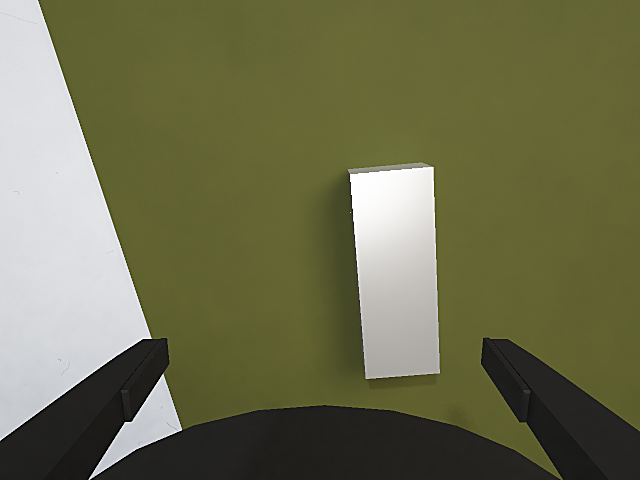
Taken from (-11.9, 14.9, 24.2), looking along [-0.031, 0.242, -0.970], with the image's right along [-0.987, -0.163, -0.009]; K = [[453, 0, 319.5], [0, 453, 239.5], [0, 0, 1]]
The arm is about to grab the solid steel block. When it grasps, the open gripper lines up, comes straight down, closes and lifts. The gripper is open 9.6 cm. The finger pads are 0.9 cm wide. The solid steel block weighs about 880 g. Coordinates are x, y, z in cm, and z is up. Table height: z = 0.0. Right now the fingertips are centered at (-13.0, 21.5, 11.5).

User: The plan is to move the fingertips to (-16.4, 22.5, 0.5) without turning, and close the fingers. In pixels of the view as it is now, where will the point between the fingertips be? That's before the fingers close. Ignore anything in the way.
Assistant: (380, 278)

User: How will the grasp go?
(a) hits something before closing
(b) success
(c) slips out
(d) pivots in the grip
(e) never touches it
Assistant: b

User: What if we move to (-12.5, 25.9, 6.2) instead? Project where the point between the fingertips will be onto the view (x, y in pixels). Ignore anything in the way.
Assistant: (297, 379)

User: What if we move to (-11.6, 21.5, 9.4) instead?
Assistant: (283, 315)

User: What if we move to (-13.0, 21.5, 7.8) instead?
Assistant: (324, 304)

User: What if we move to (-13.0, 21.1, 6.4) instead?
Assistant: (326, 280)

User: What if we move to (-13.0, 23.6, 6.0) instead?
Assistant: (316, 331)

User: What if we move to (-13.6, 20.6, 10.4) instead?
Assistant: (345, 311)

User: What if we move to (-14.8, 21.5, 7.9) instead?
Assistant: (370, 312)

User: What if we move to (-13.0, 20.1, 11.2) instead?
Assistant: (332, 303)
